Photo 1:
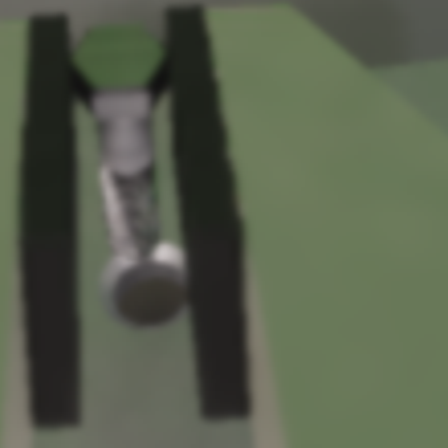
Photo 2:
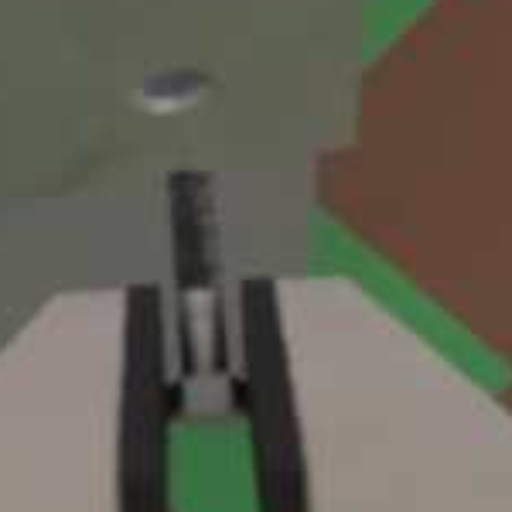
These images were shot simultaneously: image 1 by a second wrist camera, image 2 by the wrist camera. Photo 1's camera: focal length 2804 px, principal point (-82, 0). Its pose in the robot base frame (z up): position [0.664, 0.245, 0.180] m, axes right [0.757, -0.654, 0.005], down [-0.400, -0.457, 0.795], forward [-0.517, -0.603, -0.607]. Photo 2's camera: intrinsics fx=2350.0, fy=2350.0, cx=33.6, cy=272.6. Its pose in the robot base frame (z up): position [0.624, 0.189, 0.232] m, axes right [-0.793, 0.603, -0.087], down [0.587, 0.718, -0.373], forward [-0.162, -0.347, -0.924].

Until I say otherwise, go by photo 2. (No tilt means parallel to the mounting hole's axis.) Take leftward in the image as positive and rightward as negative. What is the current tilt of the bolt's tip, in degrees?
-6°
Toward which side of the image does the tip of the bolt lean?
Right
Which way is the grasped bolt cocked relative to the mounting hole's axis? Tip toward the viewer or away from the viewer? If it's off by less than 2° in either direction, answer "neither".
toward
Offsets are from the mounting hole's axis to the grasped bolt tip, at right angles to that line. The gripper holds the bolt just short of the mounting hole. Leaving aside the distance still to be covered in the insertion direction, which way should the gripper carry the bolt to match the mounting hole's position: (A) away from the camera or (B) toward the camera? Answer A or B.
A
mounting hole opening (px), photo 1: (148, 286)
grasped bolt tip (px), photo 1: (134, 242)
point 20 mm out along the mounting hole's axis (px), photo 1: (93, 83)
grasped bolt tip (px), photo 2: (189, 173)
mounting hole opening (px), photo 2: (174, 91)
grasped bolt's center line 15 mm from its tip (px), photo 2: (207, 404)
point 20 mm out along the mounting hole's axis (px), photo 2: (228, 382)
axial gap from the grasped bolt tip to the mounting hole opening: 6.3 mm
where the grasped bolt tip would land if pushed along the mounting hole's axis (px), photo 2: (173, 84)
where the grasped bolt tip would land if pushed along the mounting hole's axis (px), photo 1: (150, 302)
